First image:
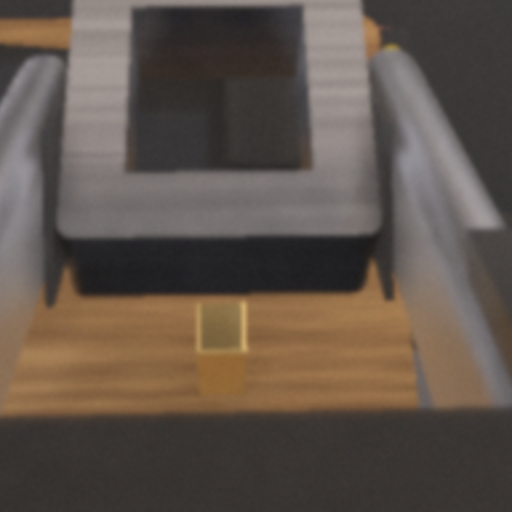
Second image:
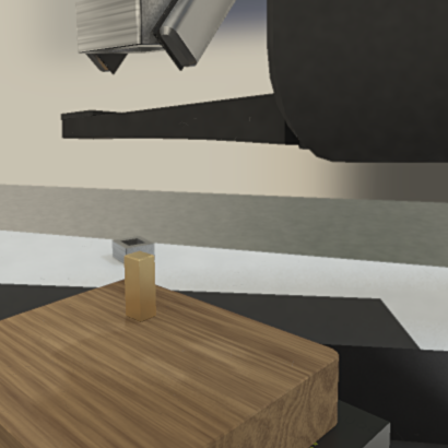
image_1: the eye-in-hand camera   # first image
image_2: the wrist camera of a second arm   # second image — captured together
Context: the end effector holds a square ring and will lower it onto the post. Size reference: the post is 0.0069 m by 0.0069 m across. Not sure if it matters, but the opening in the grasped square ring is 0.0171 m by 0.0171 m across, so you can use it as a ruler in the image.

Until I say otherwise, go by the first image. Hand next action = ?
It's lined up and straight, so guide it straight on.
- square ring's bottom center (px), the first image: (218, 154)
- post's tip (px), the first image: (221, 326)
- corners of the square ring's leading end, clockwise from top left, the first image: (88, 32), (345, 29), (368, 294), (70, 298)
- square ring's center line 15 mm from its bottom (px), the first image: (218, 85)
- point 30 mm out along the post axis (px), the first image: (219, 246)
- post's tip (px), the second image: (139, 254)
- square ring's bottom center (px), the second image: (141, 49)
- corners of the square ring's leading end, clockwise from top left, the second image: (76, 53), (139, 44), (208, 45), (142, 53)
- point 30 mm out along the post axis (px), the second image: (136, 161)
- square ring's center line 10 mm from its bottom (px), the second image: (140, 16)
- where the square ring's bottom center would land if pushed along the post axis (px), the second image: (146, 252)
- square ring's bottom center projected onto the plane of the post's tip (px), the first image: (221, 352)
